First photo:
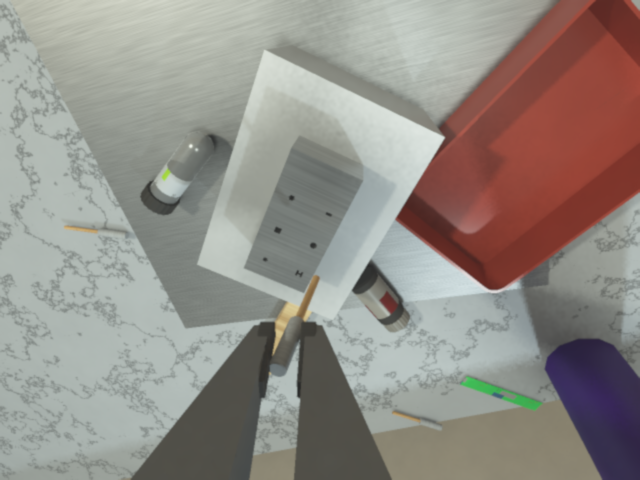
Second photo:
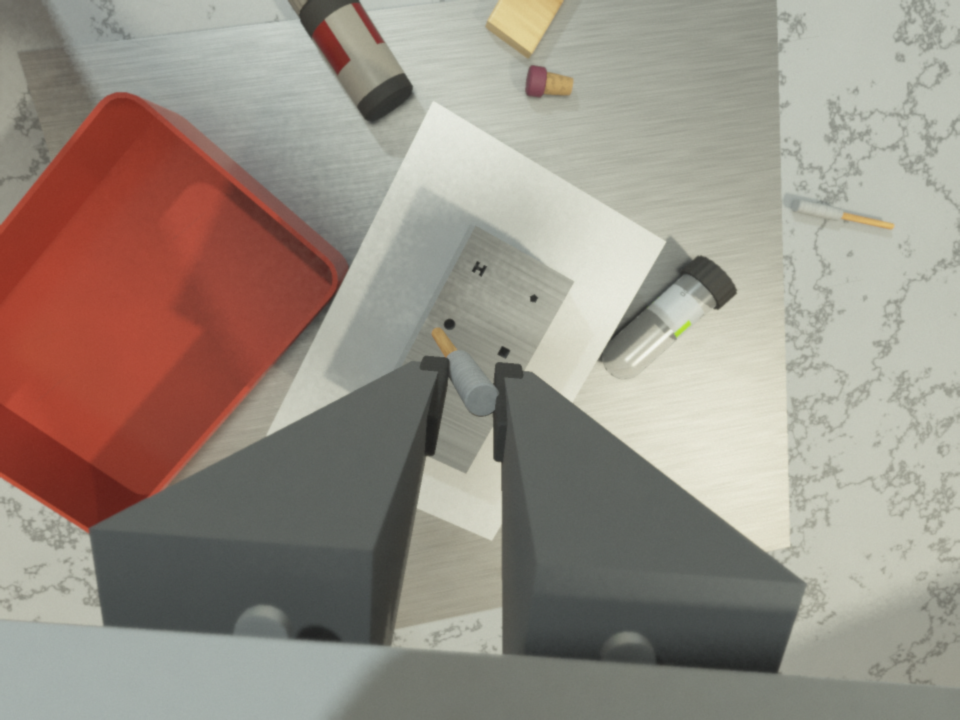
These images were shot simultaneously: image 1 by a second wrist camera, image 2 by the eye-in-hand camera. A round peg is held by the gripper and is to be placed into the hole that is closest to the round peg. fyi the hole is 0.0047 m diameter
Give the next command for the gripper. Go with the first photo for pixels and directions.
Swing the round peg's back end 7° right, pivoting on its tip. Move the round peg 6.1 mm left and 1.1 mm closer to the camera. Then slide it straight in.
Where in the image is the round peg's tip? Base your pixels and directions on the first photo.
[316, 278]
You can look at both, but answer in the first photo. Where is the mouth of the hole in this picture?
[313, 245]
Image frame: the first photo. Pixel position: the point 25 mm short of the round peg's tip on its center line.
[305, 304]
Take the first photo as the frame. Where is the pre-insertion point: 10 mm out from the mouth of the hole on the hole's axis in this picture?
[311, 253]
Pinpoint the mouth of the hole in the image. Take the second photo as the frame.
[449, 324]
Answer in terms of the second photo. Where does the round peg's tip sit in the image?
[437, 333]
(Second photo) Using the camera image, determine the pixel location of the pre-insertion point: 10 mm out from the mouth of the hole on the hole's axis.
[450, 329]
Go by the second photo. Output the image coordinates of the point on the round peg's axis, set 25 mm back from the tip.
[449, 351]
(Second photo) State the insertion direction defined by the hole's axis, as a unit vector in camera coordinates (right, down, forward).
[-0.12, -0.22, 0.97]
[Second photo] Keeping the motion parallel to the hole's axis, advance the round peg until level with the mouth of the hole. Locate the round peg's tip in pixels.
[435, 317]
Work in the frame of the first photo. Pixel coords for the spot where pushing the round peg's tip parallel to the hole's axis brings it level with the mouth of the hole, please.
[322, 249]
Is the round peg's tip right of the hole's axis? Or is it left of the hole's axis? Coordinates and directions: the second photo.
left
